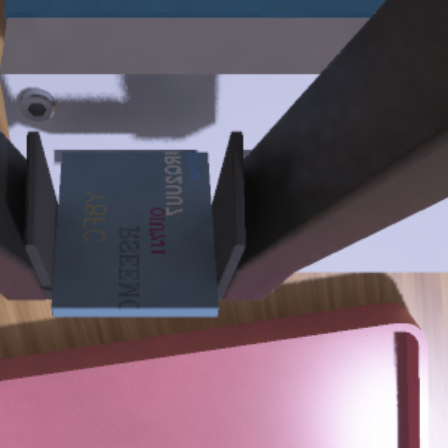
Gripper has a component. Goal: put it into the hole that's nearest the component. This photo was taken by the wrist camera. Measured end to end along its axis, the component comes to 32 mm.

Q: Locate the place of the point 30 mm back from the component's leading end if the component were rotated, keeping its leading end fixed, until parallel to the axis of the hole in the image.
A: [134, 301]

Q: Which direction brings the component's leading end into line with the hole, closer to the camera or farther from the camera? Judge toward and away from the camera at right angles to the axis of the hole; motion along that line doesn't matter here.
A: farther

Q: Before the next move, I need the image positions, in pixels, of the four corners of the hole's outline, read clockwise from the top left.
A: [52, 151], [196, 151], [195, 163], [54, 163]

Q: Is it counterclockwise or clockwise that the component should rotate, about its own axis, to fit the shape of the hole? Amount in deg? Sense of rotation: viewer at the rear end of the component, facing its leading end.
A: 0 degrees

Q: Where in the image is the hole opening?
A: [124, 157]

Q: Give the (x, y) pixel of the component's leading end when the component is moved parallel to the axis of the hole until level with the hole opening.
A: [134, 133]

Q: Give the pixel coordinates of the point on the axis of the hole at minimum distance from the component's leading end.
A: [124, 180]

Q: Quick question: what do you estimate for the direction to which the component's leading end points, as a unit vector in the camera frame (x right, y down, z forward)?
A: [0.00, -0.83, 0.55]
